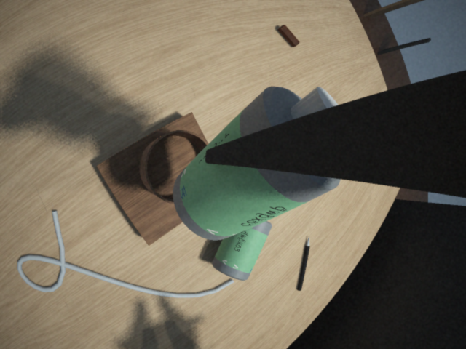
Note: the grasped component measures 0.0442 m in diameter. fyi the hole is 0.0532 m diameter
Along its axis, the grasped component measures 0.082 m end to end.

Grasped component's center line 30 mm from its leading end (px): [242, 178]
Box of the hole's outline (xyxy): [147, 132, 214, 203]
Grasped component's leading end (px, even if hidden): [208, 202]
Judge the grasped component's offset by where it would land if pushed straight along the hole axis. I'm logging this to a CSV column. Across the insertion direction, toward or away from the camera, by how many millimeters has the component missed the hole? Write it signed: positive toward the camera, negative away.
-3.9
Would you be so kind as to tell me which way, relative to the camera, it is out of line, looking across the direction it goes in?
Away from the camera
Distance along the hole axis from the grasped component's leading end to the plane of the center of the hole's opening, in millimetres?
Can't tell exactly at this size: about 41 to 58 mm. A closer look would help.
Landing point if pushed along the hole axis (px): [182, 192]
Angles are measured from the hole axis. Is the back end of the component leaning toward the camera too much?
No
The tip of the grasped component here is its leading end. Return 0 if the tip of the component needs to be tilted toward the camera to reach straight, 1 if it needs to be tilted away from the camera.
1
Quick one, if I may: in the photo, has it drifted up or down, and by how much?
Down, 18.3 mm
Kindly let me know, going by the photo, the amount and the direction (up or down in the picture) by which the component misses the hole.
Down, 18.3 mm
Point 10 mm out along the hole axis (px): [186, 167]
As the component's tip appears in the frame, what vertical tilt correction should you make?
Tip tilted up
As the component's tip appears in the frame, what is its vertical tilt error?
Tip tilted down
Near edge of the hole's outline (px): [147, 159]
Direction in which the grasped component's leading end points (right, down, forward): [-0.60, 0.45, 0.66]
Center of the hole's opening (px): [182, 167]
